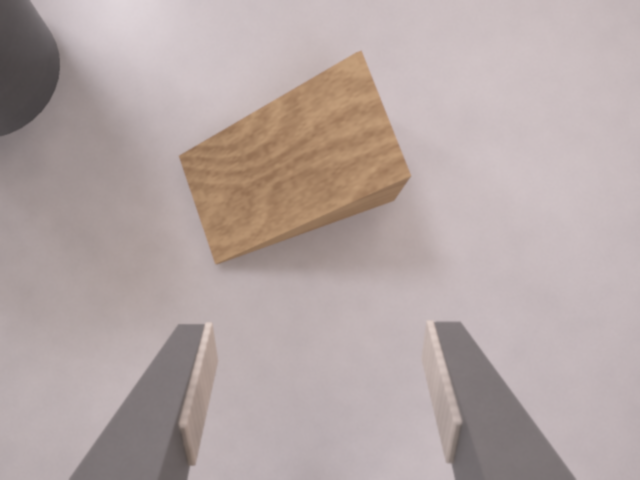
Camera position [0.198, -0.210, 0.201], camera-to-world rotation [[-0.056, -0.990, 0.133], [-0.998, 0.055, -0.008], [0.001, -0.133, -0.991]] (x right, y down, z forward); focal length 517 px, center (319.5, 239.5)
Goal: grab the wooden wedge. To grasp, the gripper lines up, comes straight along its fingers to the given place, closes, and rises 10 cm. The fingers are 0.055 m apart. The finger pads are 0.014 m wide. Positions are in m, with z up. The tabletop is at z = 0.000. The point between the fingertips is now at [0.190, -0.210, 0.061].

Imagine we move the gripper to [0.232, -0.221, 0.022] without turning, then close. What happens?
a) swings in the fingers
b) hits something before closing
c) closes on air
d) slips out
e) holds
d
